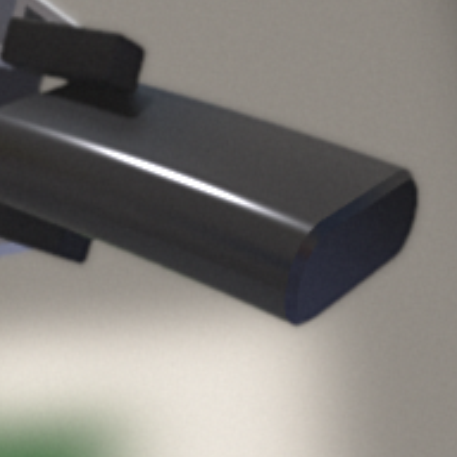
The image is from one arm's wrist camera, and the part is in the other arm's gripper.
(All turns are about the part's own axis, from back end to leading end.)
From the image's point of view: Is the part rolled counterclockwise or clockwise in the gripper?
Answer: Counterclockwise
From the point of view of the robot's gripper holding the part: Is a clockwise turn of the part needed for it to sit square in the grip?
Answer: No
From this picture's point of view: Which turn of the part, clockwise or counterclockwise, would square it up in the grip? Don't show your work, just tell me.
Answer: Clockwise
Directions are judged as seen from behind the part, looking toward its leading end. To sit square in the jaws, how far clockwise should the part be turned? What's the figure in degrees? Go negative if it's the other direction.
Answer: -31.6
